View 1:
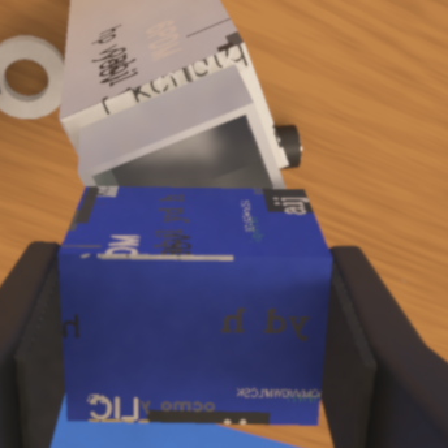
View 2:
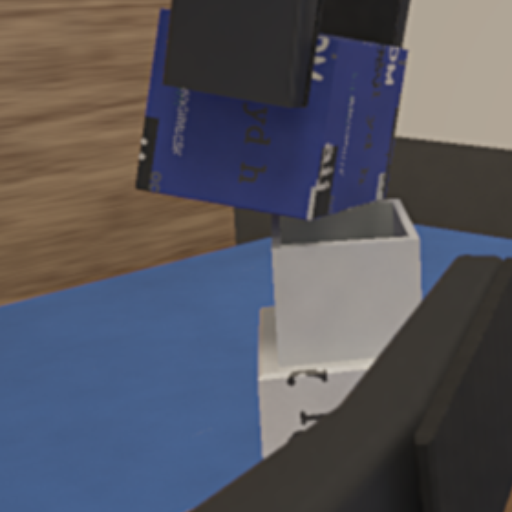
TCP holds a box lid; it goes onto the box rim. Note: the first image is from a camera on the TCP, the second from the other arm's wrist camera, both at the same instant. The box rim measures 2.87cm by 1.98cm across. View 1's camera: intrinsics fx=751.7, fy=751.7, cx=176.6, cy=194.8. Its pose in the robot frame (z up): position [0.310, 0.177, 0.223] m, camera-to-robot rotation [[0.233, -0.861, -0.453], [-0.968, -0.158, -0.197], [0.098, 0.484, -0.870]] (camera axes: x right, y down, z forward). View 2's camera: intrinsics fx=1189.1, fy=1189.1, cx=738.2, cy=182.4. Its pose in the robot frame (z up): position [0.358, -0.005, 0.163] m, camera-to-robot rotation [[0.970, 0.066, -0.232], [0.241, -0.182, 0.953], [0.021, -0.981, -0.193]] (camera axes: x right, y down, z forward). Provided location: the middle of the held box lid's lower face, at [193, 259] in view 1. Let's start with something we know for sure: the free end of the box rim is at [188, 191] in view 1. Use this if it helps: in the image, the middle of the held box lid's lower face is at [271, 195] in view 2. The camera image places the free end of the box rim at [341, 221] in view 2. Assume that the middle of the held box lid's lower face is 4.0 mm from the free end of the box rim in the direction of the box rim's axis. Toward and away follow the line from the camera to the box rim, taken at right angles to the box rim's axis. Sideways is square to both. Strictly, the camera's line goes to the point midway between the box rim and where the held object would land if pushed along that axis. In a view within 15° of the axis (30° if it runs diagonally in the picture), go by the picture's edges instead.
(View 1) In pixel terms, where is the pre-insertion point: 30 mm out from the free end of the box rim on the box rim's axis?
[216, 309]
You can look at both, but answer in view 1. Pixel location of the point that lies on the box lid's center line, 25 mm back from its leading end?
[193, 342]
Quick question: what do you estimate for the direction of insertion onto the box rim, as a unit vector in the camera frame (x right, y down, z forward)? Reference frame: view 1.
[-0.10, -0.48, 0.87]
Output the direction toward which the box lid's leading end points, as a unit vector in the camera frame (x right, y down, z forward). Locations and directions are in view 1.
[0.02, -0.34, 0.94]
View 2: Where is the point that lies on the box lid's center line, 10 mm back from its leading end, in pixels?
[281, 130]
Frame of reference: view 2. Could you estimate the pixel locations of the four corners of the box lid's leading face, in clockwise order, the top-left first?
[134, 189], [238, 173], [385, 199], [311, 221]
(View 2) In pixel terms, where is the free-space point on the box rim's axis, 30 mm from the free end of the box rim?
[332, 23]
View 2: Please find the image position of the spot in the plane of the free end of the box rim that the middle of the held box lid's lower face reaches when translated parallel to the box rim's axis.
[272, 220]
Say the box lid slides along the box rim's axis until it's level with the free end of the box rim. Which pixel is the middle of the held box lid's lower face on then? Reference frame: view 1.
[190, 246]
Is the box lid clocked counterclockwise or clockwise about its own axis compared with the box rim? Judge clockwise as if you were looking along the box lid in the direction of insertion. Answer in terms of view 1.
Clockwise
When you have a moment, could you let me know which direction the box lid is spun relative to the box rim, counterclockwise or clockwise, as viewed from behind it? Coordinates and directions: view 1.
Clockwise
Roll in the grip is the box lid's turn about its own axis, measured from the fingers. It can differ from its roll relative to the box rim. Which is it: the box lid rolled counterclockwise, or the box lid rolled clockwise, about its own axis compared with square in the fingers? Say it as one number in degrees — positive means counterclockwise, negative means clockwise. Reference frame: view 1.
0
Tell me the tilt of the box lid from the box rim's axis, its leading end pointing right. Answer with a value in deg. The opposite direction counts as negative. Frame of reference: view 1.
5
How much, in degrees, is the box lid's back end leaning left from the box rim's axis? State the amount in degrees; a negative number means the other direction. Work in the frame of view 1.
5
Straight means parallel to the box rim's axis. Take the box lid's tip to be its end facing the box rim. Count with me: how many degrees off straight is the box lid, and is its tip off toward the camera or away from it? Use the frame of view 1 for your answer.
10 degrees, away from the camera.
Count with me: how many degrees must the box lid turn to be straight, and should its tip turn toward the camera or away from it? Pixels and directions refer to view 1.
10 degrees, toward the camera.
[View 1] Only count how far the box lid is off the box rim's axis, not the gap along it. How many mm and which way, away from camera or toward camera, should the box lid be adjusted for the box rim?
10.1 mm toward the camera.
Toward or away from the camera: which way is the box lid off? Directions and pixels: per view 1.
Away from the camera
